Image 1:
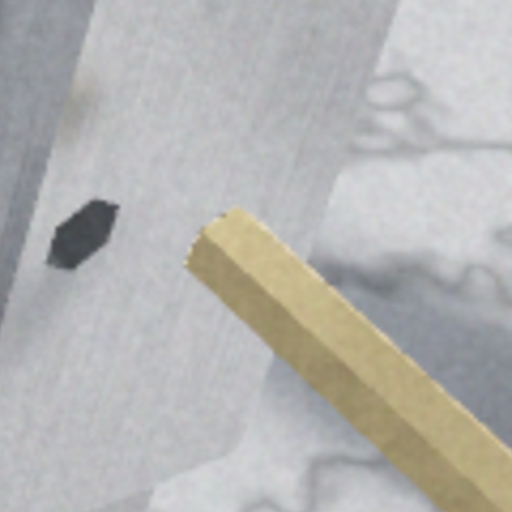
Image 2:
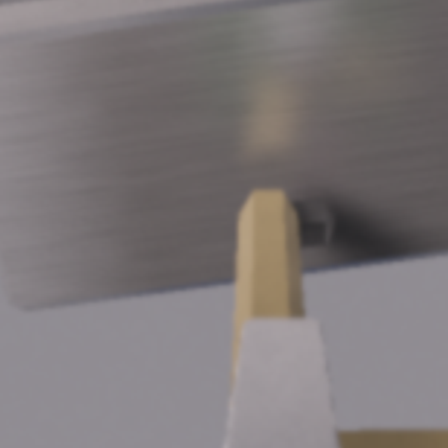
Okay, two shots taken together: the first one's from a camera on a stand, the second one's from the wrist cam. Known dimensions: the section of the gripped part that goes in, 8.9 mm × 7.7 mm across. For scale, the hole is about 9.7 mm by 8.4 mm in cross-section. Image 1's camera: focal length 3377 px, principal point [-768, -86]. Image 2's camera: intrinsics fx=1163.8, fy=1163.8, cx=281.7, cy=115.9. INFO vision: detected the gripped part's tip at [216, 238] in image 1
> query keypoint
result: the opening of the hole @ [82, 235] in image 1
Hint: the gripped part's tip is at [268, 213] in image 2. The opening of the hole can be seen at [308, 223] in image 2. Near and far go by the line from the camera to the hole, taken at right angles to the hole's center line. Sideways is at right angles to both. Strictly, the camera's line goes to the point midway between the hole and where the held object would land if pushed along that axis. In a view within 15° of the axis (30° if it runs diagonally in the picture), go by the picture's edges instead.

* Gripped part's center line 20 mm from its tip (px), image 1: [363, 374]
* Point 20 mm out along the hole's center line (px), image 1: [222, 362]
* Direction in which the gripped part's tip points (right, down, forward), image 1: [-0.48, -0.57, 0.67]
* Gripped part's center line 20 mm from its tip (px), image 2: [269, 265]
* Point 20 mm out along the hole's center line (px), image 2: [308, 273]
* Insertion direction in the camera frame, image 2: [0.02, -0.28, 0.96]
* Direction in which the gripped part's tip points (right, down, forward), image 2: [-0.02, -0.28, 0.96]
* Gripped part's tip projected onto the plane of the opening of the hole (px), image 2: [270, 190]
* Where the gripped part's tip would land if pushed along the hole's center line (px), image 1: [145, 176]

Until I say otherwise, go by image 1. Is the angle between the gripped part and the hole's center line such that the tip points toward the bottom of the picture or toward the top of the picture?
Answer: Up

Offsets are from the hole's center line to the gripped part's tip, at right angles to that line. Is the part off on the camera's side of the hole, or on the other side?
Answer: the other side

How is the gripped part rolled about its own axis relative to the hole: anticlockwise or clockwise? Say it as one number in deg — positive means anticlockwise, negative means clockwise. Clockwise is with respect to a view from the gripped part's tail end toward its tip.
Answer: -9

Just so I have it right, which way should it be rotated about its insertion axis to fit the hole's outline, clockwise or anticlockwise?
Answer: Anticlockwise

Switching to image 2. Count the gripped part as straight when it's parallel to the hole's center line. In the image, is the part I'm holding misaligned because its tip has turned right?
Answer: No

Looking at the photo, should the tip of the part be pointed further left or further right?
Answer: It should be pointed further right.

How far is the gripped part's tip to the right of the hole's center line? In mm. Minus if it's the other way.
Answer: -6.4
